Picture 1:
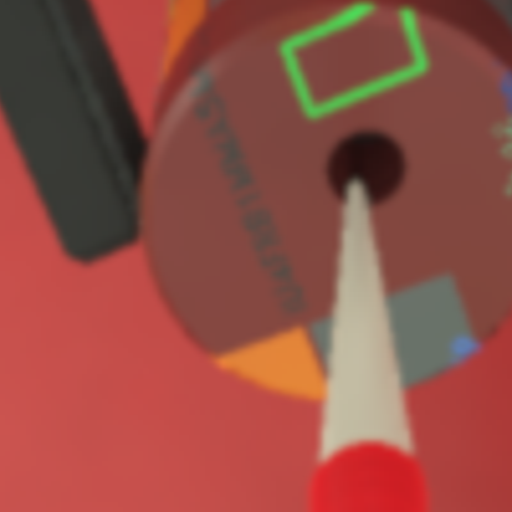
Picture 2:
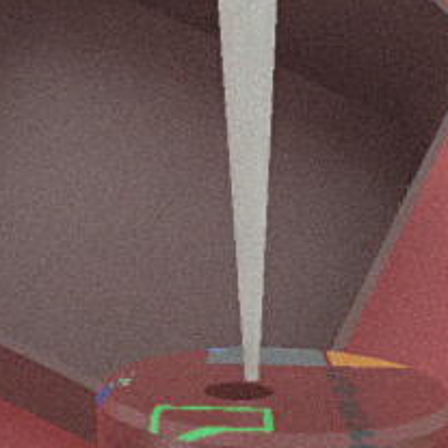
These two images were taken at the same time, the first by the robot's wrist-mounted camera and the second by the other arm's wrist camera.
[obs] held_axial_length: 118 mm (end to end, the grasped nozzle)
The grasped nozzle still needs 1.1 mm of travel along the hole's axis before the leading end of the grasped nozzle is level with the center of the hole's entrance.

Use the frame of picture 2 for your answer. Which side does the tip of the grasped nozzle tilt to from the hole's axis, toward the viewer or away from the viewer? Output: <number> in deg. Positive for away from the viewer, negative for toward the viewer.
6
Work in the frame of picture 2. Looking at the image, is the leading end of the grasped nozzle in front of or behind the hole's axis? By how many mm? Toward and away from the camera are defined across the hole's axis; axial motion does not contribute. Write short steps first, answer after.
Picture 2: tip at (251, 379), hole at (238, 390)
Picture 1: tip at (355, 190), hole at (366, 169)
Let g be the gap along the axis, d the offset away from picture 2's camera, and s the offset to the right in picture 2
s ≈ 1.3 mm
In picture 2 it looks 1.3 mm out along the axis: 0.97 g + 0.26 d = 1.3
In picture 1 it looks 1.7 mm out along the axis: 0.45 g + 0.85 d + 0.29 s = 1.7
Solving: g = 1.1 mm, d = 1.0 mm
Answer: 1.0 mm behind
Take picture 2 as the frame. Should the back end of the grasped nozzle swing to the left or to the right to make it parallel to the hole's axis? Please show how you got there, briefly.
Tip at (251, 379)
20 mm back along its center line: (249, 172)
If it were straight, that would be at (260, 171)
The difference has a component of 10.9 px to the left
At about 10.73 px/mm, that's 10.9 / 10.73 = 1.0 mm
Its back end leans asin(1.0 / 20) = 3° that way, so its tip points to the right
Answer: right
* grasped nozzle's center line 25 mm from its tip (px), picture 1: (360, 308)
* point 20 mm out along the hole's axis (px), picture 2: (245, 183)
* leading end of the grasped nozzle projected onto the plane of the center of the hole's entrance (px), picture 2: (251, 388)
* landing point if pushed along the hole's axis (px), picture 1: (355, 184)
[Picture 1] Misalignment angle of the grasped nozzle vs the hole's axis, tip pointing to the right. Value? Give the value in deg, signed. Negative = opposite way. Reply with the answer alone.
-1
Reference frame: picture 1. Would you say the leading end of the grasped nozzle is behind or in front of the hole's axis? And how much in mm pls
1.4 mm behind
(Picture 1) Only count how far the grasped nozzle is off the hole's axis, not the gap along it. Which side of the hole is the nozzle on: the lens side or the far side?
the far side
